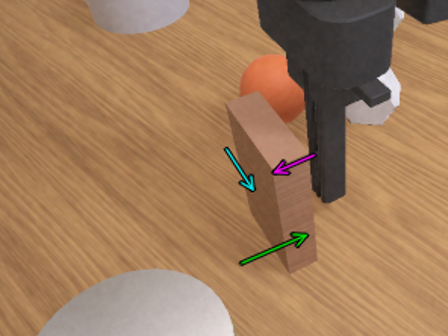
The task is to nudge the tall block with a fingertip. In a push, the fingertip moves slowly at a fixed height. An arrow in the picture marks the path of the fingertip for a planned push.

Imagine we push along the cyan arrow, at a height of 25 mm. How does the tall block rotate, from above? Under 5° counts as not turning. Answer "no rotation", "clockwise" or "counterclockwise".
no rotation
